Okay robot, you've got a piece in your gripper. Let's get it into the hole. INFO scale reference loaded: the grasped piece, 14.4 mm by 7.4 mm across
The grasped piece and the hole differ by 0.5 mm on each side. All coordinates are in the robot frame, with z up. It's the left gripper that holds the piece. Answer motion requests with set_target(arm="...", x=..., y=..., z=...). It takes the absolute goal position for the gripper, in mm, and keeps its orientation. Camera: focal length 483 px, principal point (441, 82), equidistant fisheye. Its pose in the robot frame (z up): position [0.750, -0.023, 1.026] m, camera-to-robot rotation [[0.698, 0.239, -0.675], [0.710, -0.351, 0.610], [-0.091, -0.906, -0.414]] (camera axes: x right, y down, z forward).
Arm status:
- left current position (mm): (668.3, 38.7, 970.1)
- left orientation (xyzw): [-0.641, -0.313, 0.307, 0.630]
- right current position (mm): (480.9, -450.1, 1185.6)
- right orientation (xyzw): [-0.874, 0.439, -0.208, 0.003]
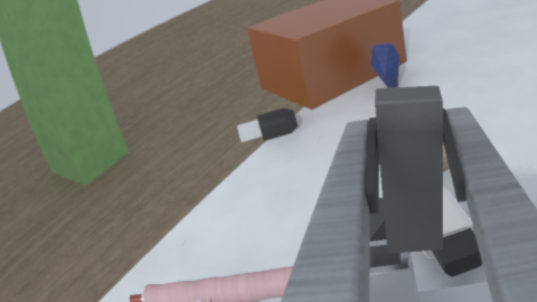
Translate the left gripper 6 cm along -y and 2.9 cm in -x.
set_target(arm="left", x=639.3, y=-21.3, z=970.1)

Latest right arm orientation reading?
[-0.874, 0.439, -0.208, 0.003]
